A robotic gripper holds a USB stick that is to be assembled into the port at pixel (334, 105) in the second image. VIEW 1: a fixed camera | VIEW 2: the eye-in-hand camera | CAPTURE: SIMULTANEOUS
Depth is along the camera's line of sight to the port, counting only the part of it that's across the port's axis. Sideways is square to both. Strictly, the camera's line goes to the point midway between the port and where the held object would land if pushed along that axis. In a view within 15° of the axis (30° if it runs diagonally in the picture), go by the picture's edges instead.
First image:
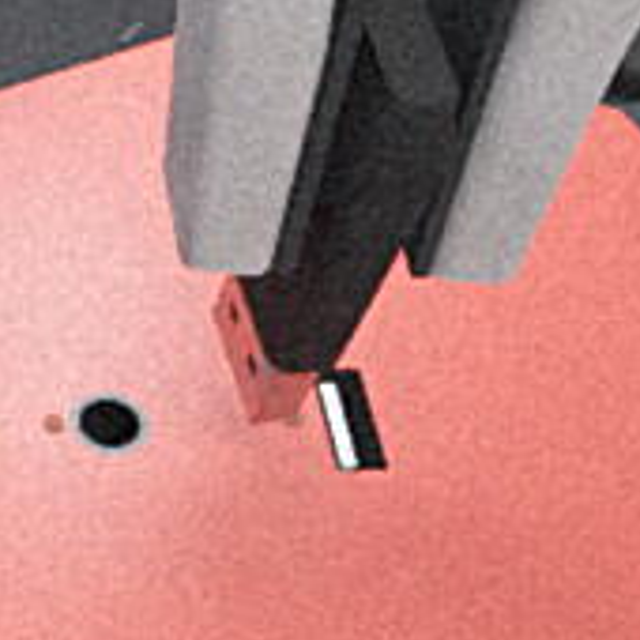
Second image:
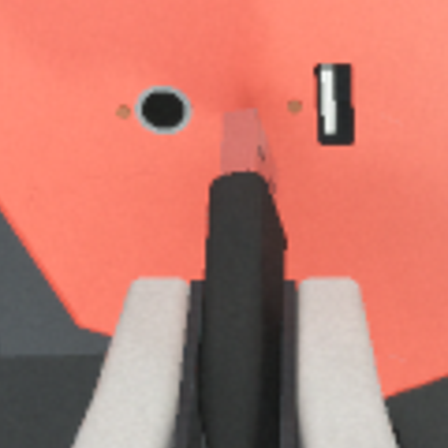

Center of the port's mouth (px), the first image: (348, 418)
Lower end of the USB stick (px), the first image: (252, 363)
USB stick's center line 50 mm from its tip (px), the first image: (403, 56)
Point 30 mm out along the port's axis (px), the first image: (417, 196)
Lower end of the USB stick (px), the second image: (250, 142)
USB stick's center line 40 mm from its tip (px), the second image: (242, 391)
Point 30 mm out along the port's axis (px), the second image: (330, 231)
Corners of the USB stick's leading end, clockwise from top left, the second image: (221, 111), (256, 106), (278, 171), (245, 176)
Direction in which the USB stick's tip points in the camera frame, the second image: [0.00, -0.70, 0.71]
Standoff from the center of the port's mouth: 8.6 mm
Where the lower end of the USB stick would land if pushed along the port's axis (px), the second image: (254, 108)
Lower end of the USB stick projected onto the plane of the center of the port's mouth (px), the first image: (237, 422)

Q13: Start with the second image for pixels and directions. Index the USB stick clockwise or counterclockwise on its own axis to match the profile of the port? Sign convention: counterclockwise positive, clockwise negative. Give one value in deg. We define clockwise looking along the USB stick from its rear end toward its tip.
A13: -10

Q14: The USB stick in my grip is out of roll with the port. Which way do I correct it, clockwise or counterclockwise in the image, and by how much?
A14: Clockwise, by 10°.

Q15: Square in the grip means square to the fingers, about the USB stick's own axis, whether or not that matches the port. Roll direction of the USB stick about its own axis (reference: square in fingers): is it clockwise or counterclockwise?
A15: Counterclockwise

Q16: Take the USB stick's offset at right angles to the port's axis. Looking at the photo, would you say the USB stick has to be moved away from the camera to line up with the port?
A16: No

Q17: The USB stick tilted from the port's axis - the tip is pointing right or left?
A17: Left

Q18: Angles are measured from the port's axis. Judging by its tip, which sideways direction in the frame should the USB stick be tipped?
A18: Right

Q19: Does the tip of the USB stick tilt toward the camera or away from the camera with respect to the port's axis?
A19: Toward

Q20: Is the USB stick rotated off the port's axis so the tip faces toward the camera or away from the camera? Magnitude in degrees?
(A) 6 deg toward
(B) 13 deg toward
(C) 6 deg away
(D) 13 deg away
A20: B

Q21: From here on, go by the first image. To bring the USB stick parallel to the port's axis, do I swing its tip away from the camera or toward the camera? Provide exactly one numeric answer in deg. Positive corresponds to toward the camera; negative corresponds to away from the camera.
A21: 12

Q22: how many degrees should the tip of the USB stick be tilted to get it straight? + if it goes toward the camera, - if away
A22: +12°

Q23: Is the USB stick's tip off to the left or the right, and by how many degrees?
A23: The left, 6°

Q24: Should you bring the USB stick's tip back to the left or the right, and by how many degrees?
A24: The right, 6°
